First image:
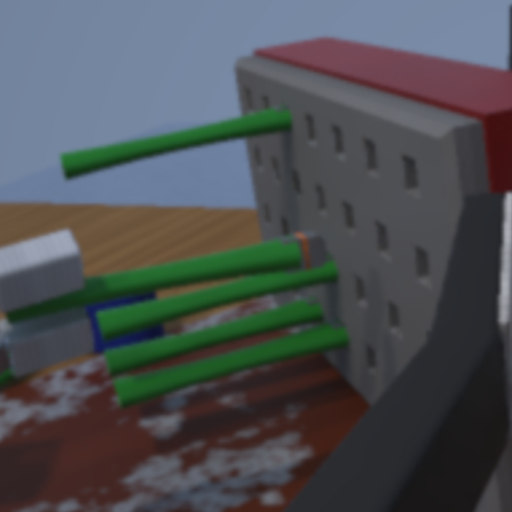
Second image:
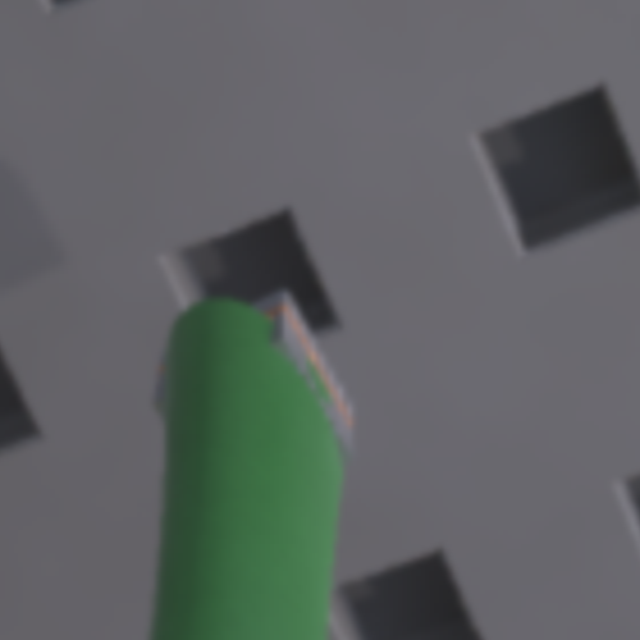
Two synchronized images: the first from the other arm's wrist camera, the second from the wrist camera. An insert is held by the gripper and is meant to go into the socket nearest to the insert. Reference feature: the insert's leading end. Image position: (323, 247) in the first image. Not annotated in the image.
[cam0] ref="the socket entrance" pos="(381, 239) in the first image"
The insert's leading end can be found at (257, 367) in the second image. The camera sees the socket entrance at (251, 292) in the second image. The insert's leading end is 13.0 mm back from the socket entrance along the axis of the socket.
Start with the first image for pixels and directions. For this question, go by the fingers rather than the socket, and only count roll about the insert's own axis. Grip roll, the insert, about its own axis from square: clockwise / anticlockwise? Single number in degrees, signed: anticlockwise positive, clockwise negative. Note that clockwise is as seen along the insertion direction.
29

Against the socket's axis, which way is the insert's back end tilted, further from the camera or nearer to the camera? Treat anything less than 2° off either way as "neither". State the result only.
neither

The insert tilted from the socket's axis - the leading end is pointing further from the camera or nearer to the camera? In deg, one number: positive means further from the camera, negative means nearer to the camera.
-1

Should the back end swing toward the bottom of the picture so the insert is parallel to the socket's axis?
yes

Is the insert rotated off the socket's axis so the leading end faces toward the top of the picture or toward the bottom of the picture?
down

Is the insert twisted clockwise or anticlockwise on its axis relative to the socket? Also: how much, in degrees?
anticlockwise, 6°

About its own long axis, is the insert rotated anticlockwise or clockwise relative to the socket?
anticlockwise

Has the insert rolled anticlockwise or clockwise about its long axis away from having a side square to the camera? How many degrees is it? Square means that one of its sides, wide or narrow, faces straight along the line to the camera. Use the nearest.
Hard to tell from this view: somewhere between 25° clockwise and 14° anticlockwise. I'd look again from closer, or from another side.
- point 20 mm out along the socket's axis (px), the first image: (293, 261)
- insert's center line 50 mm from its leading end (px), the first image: (87, 291)
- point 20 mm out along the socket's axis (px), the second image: (227, 441)
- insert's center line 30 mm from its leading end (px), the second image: (241, 631)
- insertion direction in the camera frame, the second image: [0.04, -0.20, 0.98]
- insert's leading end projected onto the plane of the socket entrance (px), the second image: (269, 277)
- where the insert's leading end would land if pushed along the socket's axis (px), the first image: (380, 233)
